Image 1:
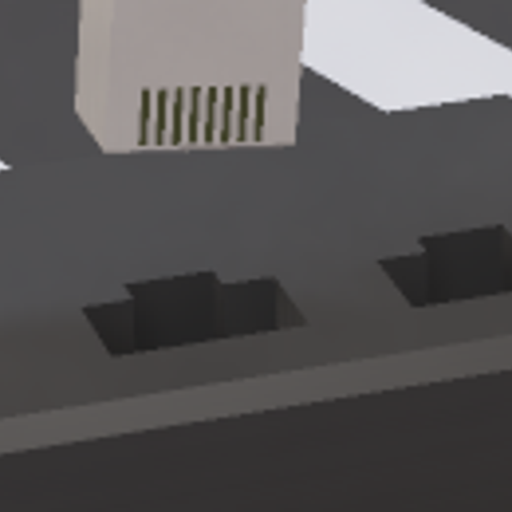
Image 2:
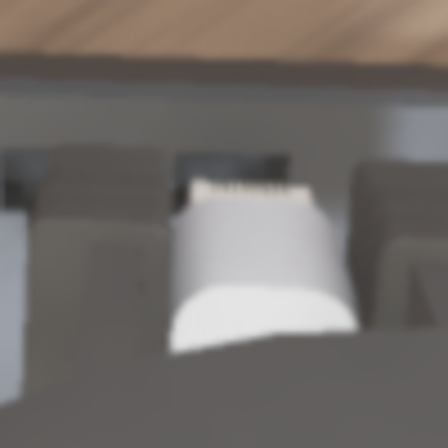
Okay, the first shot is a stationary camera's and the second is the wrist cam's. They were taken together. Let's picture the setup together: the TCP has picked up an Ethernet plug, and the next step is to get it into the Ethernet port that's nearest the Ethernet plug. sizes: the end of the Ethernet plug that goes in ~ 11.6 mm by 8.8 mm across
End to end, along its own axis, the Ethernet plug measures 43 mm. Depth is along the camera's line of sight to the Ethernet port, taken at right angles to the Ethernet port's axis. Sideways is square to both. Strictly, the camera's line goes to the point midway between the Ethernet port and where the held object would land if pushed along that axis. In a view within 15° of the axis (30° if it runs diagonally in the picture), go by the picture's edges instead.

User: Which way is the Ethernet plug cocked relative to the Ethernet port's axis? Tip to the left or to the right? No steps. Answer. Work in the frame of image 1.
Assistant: Left

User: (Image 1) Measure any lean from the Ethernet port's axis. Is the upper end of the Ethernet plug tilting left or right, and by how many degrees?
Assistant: Right, 6 degrees

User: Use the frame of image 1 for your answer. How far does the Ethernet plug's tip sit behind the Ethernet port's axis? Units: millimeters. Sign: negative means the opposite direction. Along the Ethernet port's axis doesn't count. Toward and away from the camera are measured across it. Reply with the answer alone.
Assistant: 0.1

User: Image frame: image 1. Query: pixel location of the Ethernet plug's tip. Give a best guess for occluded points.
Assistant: [184, 130]

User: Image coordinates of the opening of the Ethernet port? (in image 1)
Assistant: [194, 316]

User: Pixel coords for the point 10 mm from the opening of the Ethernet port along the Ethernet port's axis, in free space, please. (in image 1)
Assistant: [186, 161]

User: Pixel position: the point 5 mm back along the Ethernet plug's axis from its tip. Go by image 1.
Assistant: [189, 49]

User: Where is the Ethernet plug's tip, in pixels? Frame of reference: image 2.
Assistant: [247, 215]

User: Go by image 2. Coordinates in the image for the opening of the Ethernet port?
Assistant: [231, 186]

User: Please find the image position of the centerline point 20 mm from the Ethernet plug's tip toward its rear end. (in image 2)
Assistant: [254, 270]

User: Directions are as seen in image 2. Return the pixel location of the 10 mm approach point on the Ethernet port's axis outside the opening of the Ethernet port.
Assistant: [244, 210]

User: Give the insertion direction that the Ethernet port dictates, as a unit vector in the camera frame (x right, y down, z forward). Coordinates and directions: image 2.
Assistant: [-0.02, -0.27, 0.96]

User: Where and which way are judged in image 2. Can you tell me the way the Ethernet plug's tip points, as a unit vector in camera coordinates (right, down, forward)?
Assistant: [0.10, -0.26, 0.96]

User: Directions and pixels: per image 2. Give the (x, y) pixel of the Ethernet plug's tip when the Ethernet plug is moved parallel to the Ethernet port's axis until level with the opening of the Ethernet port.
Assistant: [231, 187]

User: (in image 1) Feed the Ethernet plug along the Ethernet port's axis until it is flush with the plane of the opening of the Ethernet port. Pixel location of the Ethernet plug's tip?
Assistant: [193, 315]

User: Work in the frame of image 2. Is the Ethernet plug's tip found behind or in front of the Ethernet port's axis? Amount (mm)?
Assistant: Behind, 0.1 mm
